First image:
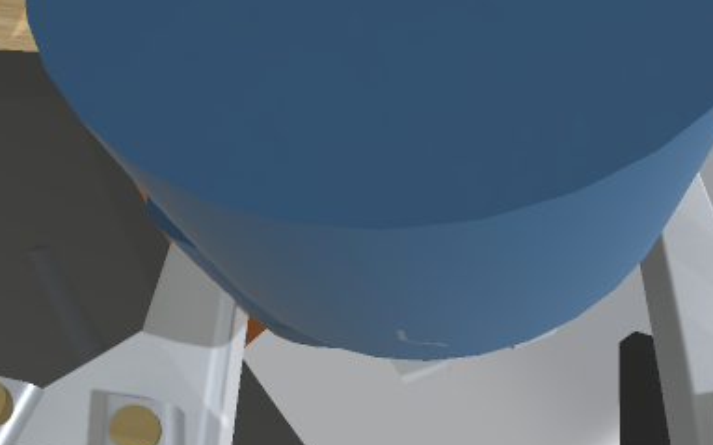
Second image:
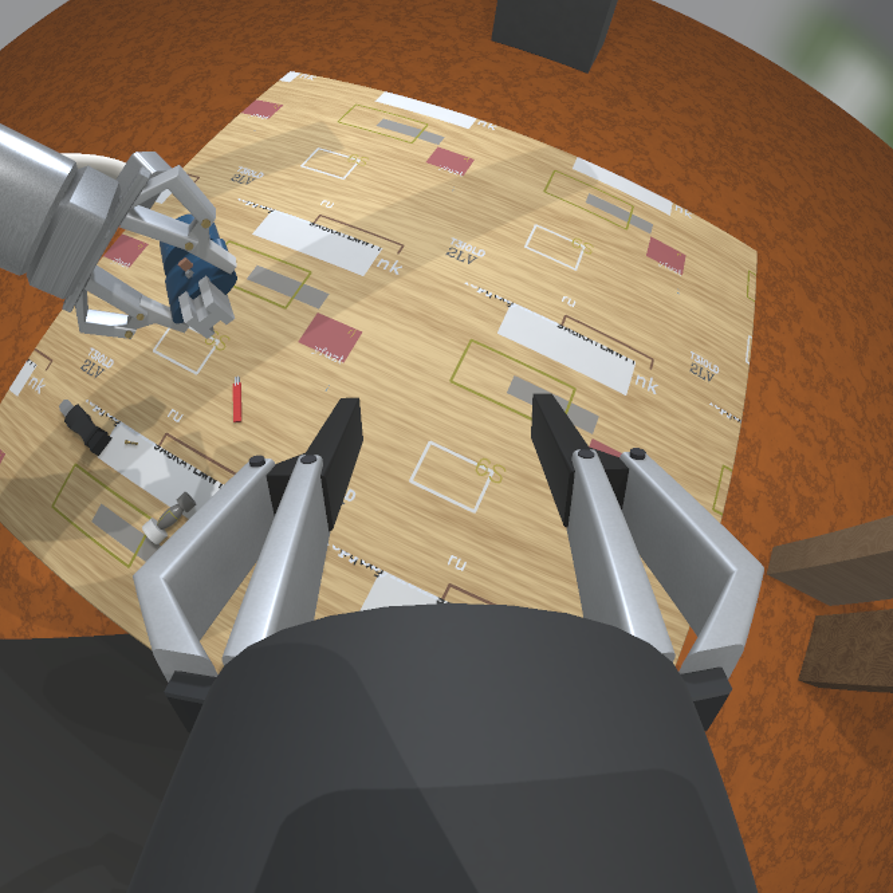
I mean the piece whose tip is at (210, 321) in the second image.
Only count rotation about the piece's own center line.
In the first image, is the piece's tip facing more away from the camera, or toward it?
away
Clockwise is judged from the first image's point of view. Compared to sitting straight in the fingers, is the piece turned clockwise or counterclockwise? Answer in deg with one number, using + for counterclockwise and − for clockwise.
+19
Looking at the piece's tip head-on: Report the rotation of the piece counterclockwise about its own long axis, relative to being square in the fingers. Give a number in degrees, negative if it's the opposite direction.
-19
